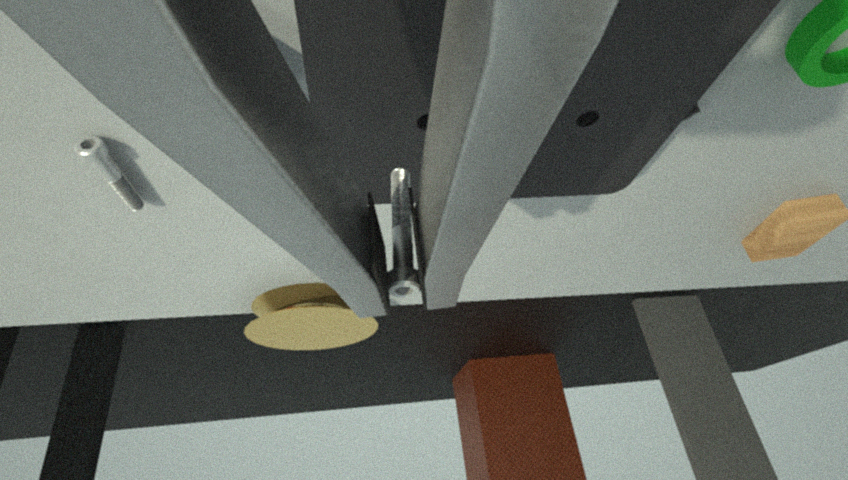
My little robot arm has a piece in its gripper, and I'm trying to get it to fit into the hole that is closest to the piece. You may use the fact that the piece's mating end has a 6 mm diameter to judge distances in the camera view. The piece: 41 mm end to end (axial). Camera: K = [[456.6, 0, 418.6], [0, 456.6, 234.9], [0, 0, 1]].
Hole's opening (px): [428, 122]
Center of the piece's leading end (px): [400, 173]
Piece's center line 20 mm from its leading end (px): [401, 226]
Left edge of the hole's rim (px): [416, 123]
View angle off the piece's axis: 49°
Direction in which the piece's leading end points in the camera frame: [-0.05, -0.84, 0.54]
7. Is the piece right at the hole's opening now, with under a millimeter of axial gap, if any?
No
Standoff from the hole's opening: 14 mm
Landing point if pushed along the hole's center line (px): [396, 140]
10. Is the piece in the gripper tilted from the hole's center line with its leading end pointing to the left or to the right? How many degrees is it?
3° right
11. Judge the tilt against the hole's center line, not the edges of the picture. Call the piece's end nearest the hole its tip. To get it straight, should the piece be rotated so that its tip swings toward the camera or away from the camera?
Toward the camera
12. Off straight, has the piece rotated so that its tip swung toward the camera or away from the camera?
Away from the camera
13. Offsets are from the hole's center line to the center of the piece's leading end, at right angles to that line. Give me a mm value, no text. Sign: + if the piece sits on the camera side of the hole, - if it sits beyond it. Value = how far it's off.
-6
